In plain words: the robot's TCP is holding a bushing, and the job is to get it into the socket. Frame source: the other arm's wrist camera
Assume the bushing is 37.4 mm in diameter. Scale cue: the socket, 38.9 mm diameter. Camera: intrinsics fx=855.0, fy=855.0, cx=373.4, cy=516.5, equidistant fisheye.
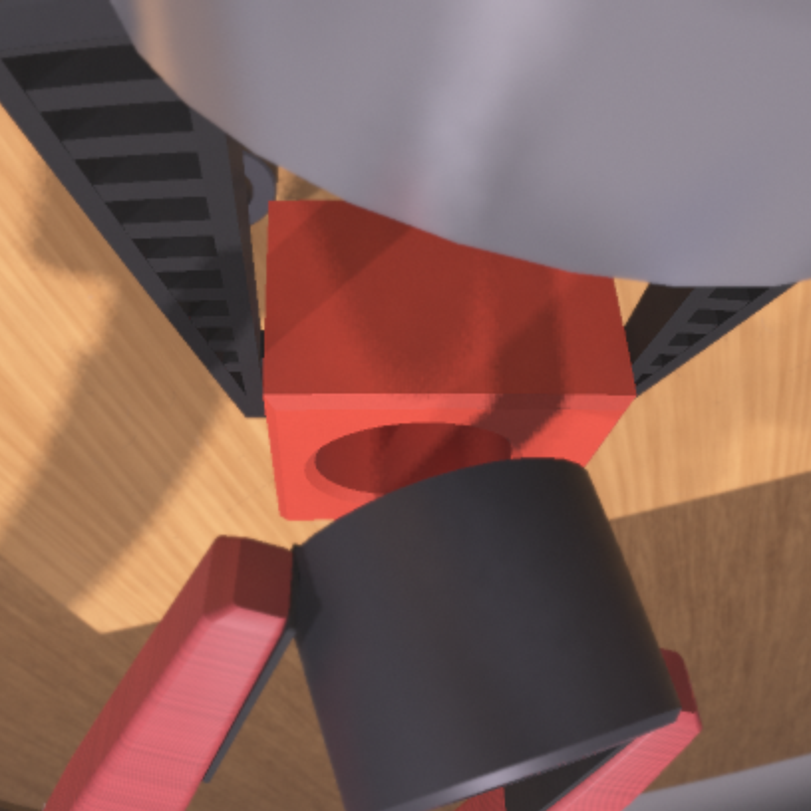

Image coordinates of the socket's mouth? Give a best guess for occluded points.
[414, 469]

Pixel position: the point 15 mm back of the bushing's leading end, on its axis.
[480, 662]

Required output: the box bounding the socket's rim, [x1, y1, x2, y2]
[315, 427, 512, 503]

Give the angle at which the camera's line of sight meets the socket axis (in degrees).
68

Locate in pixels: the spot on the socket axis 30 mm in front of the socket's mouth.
[422, 619]

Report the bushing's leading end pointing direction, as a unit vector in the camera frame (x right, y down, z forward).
[-0.29, -0.89, 0.35]

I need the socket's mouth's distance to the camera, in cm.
16.7 cm

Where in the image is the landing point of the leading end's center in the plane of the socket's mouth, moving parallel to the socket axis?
[419, 287]

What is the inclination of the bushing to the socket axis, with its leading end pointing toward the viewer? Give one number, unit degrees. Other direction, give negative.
-1

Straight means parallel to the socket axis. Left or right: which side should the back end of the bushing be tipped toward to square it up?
Left

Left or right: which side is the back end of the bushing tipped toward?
Right

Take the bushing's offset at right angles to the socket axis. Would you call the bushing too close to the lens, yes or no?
Yes
